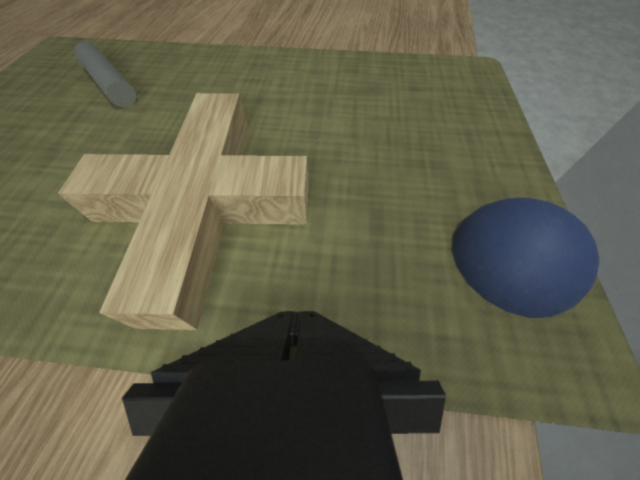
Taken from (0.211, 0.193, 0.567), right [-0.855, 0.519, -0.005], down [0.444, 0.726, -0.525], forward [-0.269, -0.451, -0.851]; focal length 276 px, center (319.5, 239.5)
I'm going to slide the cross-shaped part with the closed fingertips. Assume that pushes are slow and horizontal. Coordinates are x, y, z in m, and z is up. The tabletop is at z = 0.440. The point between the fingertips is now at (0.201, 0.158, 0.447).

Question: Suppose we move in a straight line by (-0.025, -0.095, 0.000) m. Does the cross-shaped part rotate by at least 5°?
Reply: Yes.
